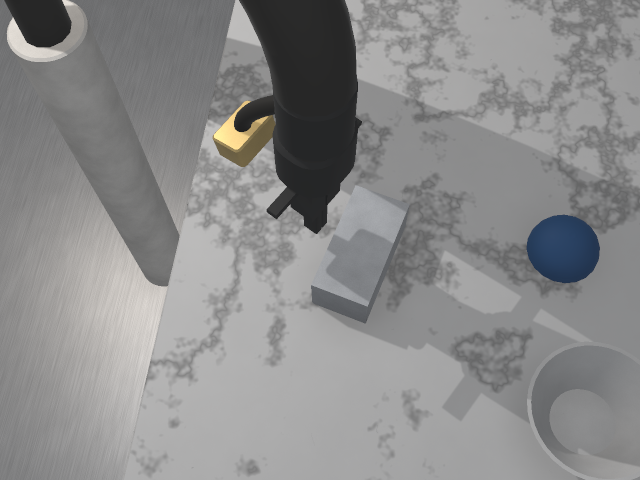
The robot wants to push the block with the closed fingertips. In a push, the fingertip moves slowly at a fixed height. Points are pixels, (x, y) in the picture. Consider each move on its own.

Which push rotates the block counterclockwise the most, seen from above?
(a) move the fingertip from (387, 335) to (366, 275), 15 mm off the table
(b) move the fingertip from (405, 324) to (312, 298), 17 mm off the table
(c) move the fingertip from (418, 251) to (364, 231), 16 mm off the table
(c)

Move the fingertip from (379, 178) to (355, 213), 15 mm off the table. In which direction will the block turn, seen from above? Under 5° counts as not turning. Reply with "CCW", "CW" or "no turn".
CCW

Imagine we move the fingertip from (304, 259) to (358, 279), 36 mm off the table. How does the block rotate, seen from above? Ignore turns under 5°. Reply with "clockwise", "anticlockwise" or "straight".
anticlockwise

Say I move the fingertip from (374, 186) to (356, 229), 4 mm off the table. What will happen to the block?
It slides, and turns counterclockwise by about 5° (seen from above).
